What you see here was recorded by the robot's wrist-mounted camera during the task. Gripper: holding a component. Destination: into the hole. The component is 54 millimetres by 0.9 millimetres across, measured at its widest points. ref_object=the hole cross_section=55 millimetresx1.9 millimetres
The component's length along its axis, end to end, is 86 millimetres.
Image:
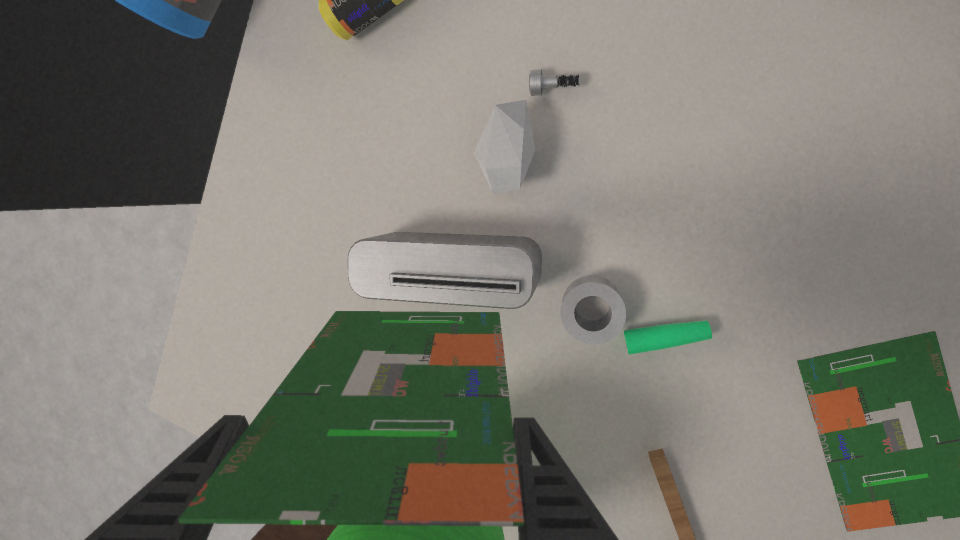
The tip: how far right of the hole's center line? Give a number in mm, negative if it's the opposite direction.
2
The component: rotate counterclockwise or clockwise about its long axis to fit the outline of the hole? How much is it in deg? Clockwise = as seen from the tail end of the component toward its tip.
0 deg
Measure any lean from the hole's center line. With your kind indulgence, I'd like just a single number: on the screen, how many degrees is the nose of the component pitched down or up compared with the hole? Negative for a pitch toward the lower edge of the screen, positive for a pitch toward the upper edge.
+8°
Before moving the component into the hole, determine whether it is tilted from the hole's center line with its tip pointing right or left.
left
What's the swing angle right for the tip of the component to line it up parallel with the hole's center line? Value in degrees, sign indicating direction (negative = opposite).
12
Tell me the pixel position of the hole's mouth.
x=452, y=283
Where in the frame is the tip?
x=417, y=312
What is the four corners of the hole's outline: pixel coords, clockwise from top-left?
x=394, y=277, x=514, y=285, x=514, y=289, x=394, y=282
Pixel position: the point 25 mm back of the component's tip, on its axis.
x=406, y=346
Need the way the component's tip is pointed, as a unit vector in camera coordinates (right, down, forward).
[0.00, -0.27, 0.96]
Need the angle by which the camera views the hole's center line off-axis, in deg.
19
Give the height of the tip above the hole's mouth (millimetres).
50
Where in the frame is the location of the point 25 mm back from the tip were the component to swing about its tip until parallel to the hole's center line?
x=387, y=335
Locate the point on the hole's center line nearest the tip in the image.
x=412, y=312
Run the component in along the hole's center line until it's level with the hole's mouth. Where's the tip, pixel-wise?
x=456, y=283
